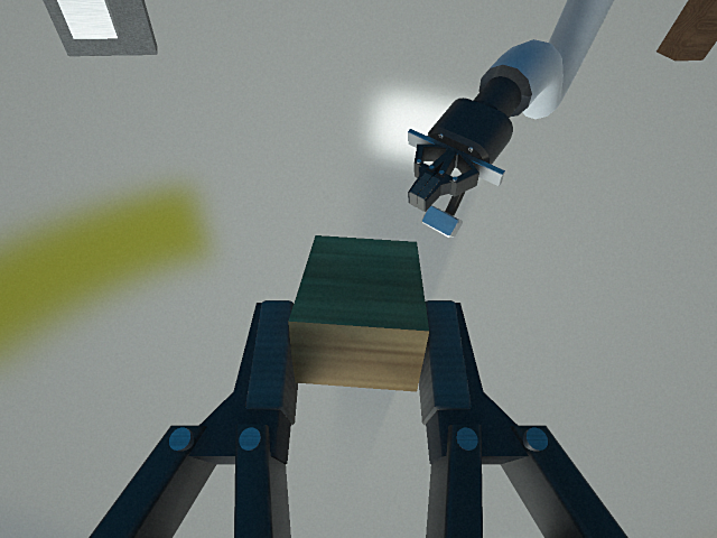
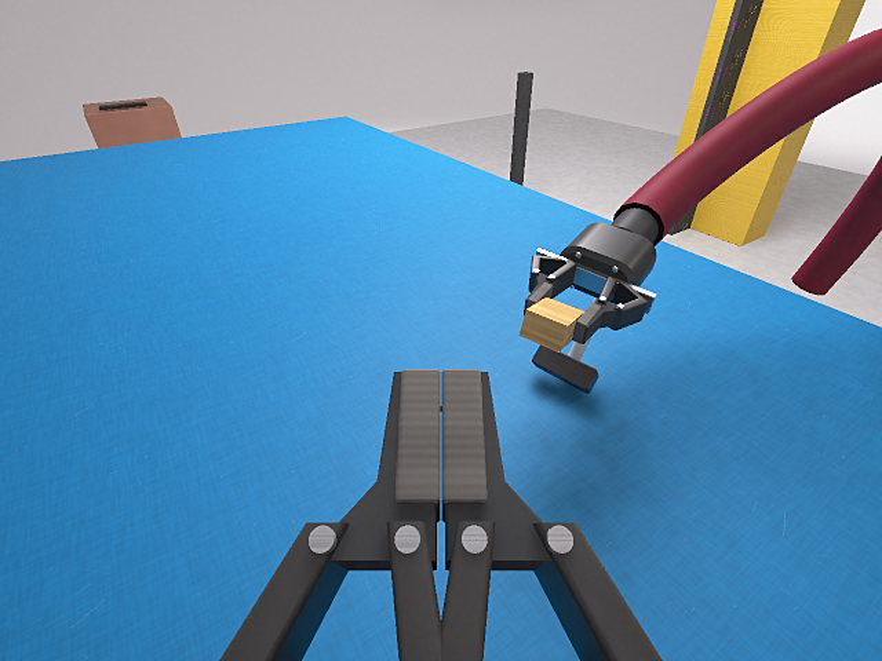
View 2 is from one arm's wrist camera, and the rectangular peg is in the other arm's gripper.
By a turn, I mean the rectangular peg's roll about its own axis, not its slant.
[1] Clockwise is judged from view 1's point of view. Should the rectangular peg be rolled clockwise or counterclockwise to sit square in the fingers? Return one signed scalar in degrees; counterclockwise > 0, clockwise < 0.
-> 2
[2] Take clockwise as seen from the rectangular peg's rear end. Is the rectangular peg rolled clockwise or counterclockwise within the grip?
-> clockwise
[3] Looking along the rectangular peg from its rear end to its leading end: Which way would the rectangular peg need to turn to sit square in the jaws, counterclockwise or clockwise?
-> counterclockwise
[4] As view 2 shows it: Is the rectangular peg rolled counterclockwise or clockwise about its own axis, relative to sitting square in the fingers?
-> counterclockwise
